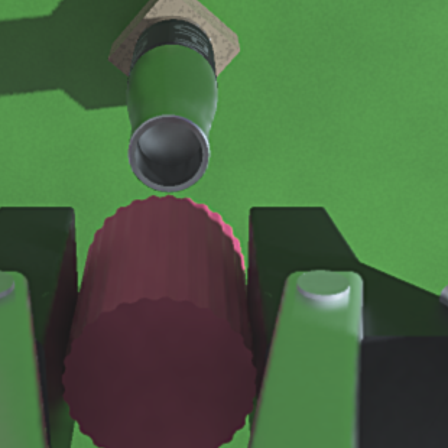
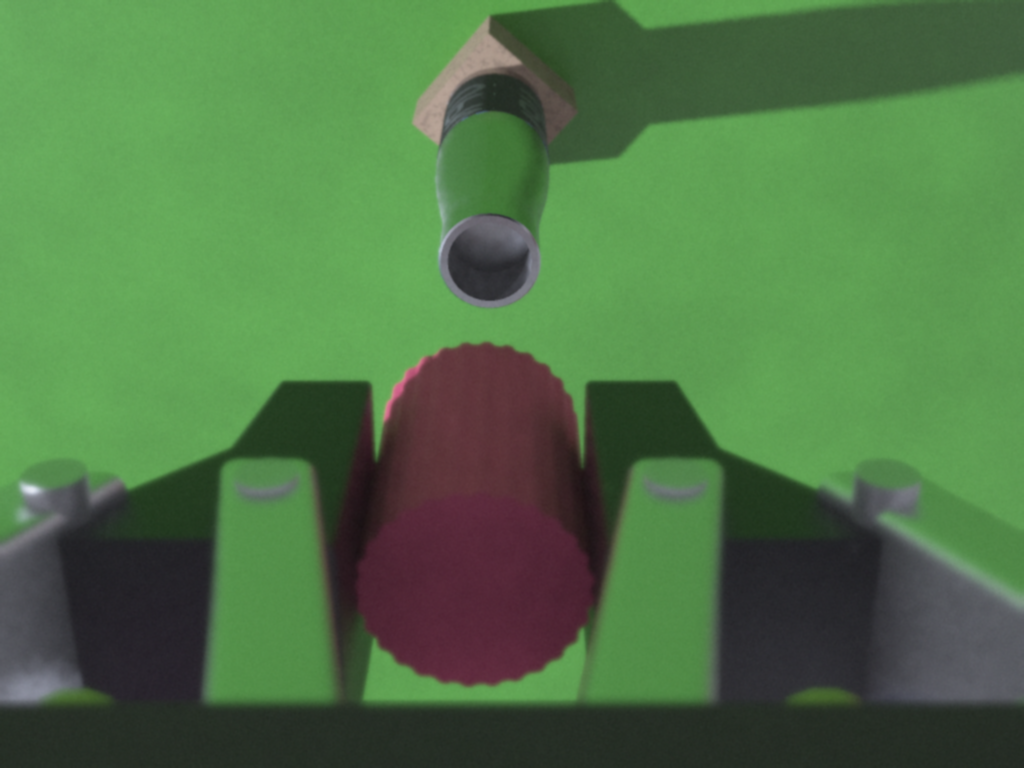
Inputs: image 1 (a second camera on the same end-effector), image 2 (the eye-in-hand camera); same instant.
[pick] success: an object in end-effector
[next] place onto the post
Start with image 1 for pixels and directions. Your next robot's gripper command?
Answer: It's lined up and straight, so guide it straight on.
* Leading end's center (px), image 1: [165, 268]
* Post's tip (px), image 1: [169, 154]
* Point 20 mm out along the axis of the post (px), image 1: [166, 200]
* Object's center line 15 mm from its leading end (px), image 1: [162, 327]
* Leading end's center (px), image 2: [481, 429]
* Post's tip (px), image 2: [489, 262]
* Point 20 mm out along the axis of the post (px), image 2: [487, 327]
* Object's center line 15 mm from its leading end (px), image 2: [477, 512]
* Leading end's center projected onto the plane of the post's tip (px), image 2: [487, 264]
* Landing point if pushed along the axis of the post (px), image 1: [170, 153]
